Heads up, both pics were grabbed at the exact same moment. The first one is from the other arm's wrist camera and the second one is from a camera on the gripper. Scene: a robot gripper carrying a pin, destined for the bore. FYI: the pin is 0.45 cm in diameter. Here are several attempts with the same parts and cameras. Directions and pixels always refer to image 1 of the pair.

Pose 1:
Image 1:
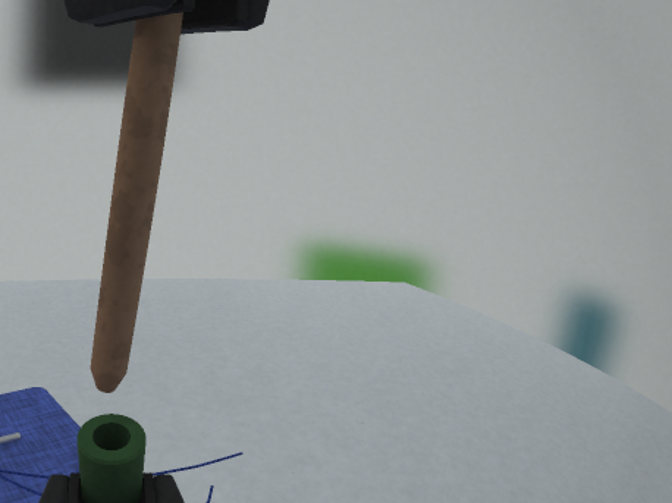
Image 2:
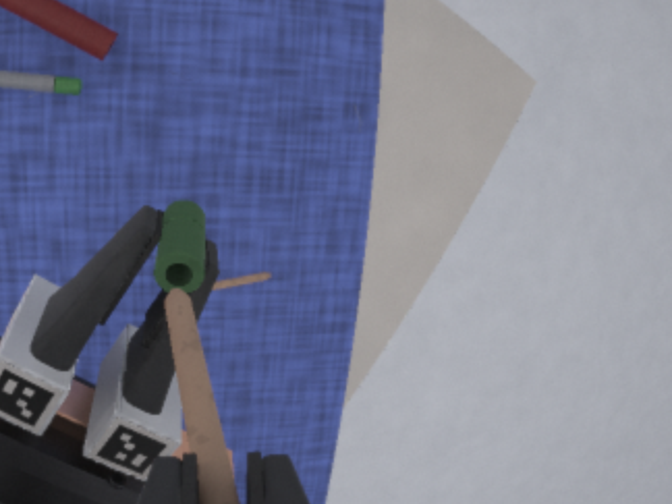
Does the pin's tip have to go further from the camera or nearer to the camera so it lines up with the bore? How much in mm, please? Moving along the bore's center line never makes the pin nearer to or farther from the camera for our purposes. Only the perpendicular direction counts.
nearer, 1.0 mm

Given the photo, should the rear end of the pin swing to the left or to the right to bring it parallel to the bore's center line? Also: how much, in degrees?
left, 7 deg

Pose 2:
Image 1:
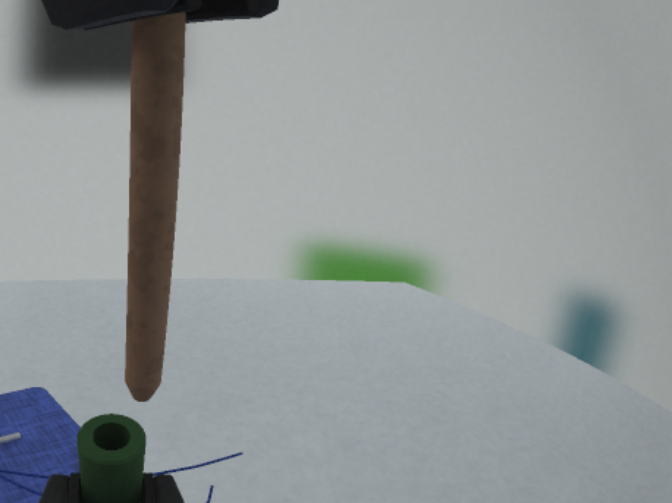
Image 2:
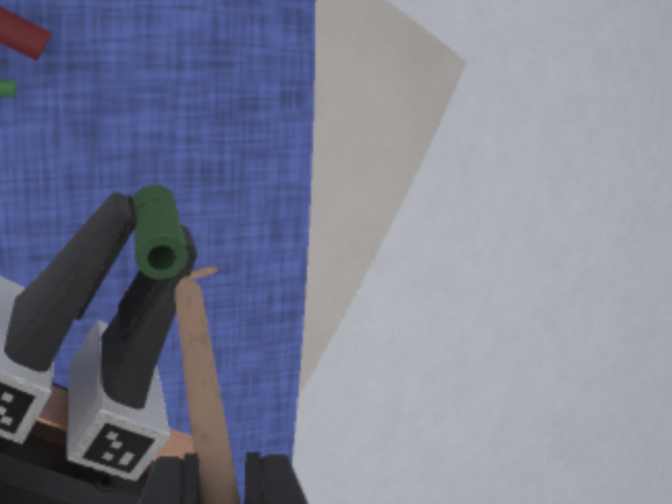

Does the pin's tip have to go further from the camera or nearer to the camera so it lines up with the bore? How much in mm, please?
nearer, 1.1 mm

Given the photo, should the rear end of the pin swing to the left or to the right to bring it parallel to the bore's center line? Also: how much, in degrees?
0 deg

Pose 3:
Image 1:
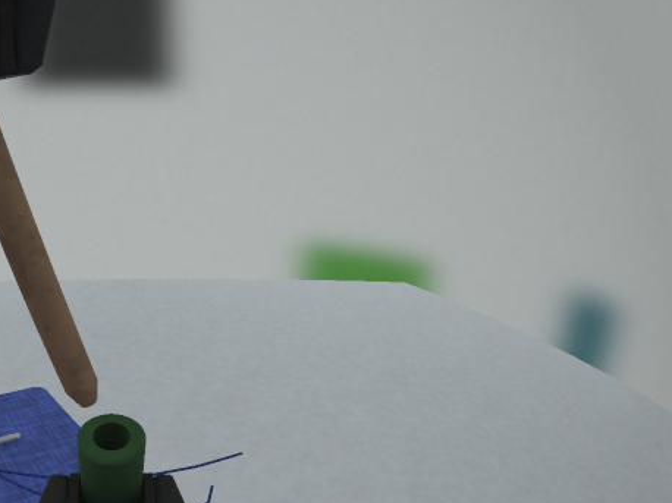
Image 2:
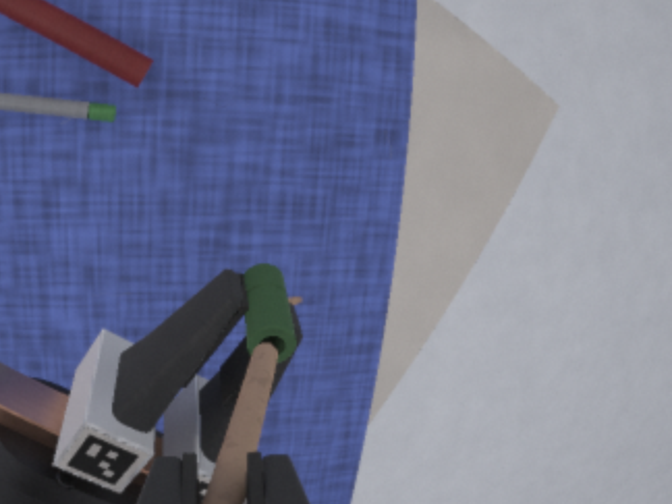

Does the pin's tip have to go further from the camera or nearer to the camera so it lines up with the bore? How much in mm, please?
nearer, 2.0 mm

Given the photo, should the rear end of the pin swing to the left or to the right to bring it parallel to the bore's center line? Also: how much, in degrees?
right, 18 deg

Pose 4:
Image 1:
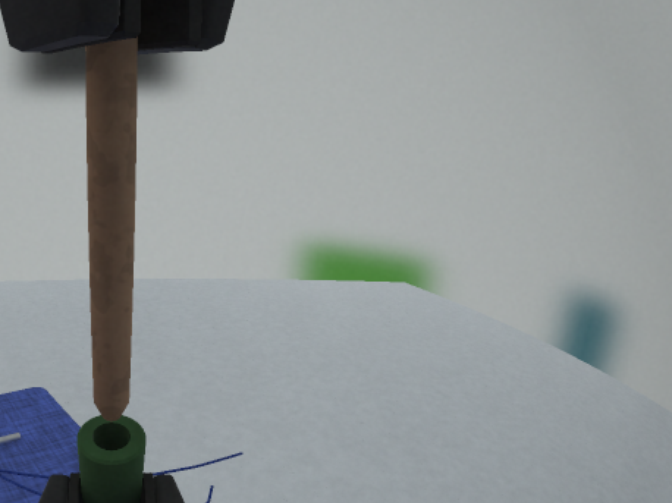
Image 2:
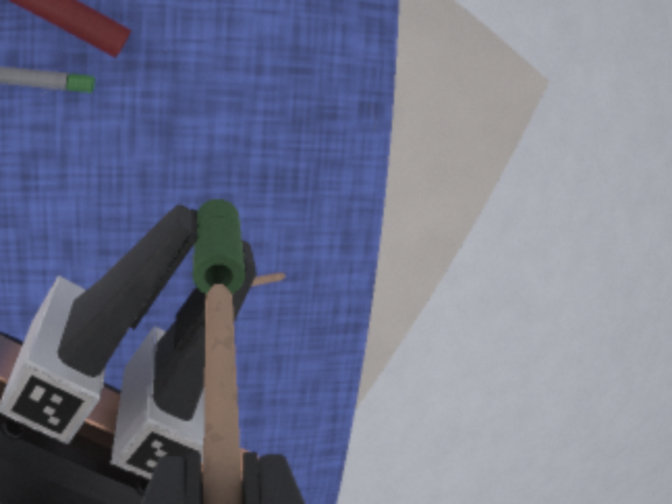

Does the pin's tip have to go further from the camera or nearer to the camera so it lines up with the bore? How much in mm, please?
0.0 mm

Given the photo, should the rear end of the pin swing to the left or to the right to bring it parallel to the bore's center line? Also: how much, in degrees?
0 deg
